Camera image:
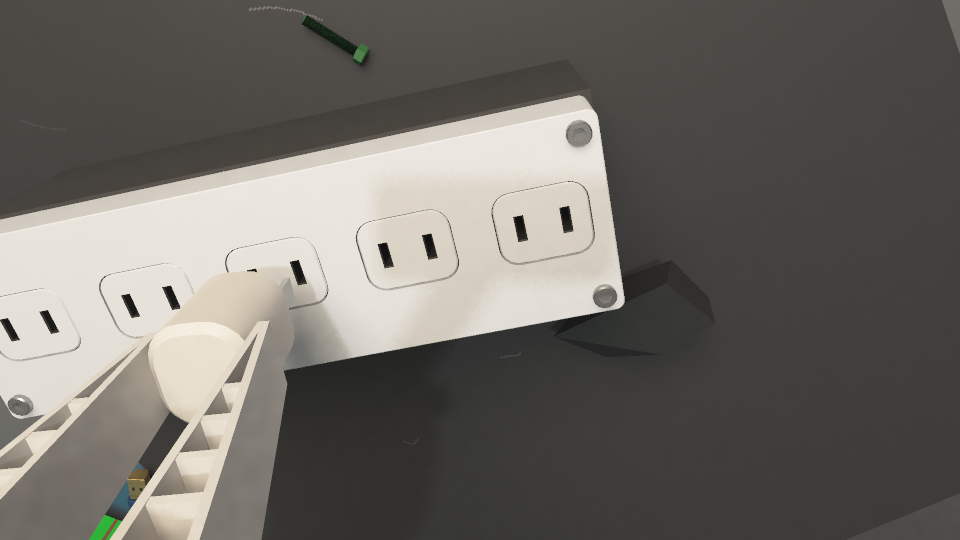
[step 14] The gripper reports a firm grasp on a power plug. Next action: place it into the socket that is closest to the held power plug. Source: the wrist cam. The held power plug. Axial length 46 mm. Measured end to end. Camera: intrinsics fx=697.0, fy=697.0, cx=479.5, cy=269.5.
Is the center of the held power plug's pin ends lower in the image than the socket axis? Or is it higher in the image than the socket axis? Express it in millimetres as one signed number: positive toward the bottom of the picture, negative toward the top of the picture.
-0.7

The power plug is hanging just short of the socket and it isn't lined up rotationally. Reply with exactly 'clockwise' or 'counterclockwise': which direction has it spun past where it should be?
clockwise

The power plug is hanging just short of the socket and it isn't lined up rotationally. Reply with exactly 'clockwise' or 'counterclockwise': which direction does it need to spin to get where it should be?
counterclockwise

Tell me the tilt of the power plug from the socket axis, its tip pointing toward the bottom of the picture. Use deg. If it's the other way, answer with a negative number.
+1.3

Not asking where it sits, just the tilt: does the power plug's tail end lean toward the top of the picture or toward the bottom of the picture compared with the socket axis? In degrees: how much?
up, 1.3°

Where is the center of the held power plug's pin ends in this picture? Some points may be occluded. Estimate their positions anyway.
(267, 290)

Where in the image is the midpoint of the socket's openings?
(277, 277)

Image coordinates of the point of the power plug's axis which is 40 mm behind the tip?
(212, 366)

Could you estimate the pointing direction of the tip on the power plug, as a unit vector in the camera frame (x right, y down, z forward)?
[0.02, -0.39, 0.92]

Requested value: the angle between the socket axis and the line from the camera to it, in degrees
29.6°

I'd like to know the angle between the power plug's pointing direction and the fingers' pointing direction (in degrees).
1.9°

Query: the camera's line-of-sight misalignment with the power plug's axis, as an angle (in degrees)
30.0°

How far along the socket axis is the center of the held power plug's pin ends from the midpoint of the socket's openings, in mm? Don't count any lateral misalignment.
10.1 mm

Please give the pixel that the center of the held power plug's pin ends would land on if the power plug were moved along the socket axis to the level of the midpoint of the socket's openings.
(277, 274)

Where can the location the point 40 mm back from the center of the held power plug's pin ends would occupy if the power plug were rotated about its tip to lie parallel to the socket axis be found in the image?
(214, 370)

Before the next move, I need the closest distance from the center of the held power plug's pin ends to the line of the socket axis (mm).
0.7 mm
